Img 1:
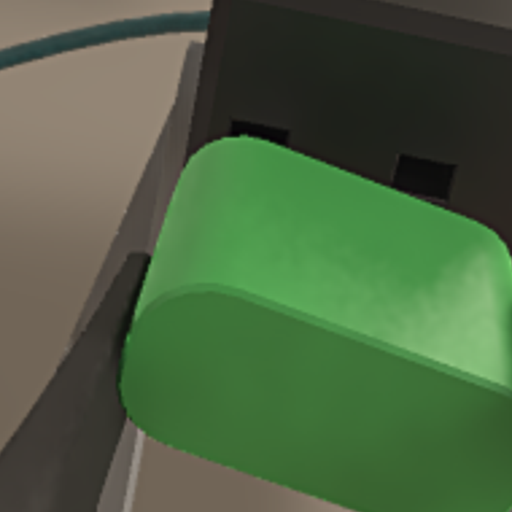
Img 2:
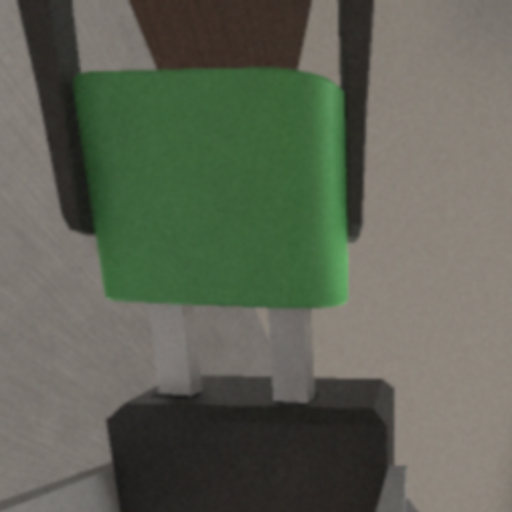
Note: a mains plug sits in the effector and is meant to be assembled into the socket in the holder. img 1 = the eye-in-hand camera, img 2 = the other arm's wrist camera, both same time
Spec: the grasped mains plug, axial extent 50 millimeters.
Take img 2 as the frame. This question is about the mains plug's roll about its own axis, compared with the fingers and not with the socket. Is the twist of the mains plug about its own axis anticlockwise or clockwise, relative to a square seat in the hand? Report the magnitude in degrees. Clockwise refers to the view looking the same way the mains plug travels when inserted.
clockwise, 21°
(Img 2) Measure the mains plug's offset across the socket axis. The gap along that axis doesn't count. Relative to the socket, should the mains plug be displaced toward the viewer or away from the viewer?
Away from the viewer
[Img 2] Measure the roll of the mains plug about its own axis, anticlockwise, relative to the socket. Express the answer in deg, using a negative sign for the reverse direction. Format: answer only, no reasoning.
-10
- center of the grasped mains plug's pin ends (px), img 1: (341, 183)
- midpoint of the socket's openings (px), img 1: (339, 161)
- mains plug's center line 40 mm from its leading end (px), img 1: (334, 360)
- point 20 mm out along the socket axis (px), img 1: (336, 237)
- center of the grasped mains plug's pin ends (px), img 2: (237, 398)
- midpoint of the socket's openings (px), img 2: (236, 395)
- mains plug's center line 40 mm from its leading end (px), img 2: (216, 153)
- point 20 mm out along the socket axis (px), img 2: (227, 283)
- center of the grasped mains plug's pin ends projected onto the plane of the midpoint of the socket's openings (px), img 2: (237, 399)
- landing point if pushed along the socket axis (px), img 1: (341, 182)
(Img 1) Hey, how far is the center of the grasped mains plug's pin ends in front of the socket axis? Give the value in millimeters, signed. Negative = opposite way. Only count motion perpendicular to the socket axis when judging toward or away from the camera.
-3
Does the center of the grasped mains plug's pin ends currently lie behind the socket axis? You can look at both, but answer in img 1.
yes
